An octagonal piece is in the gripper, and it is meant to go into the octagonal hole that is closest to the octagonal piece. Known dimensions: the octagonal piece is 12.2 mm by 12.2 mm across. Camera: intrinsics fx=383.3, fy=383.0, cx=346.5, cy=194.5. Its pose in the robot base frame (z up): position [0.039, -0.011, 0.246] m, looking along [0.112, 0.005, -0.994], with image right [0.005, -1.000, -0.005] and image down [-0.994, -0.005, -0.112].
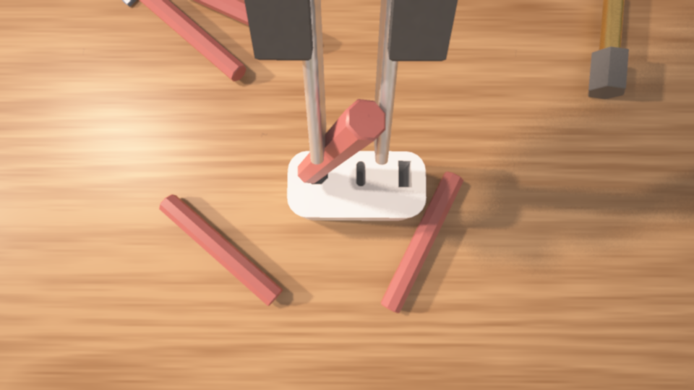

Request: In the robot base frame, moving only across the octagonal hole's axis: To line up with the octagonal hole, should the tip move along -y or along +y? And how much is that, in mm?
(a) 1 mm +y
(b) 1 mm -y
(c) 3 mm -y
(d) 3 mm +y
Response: c

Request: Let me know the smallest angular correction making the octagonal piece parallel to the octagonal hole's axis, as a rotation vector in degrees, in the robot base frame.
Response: [-16, 0, 0]

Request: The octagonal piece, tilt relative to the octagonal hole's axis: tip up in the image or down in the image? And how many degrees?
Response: down, 0.1°

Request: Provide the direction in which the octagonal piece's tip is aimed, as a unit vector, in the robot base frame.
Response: [0.00, 0.28, -0.96]

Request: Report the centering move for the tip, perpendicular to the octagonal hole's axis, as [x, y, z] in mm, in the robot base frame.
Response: [1.4, -3.0, 0.0]

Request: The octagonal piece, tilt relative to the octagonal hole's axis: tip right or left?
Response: left

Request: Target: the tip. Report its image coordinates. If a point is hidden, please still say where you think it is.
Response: (308, 171)

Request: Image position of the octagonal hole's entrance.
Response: (316, 173)

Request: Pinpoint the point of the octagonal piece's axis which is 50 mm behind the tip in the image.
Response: (332, 150)

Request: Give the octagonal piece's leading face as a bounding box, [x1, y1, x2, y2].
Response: [298, 161, 319, 182]

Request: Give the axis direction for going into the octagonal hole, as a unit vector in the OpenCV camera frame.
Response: [0.00, 0.11, 0.99]

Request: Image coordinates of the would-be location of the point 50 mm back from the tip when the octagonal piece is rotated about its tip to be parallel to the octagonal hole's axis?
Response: (295, 149)

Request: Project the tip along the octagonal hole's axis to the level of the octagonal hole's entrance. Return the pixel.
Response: (311, 175)
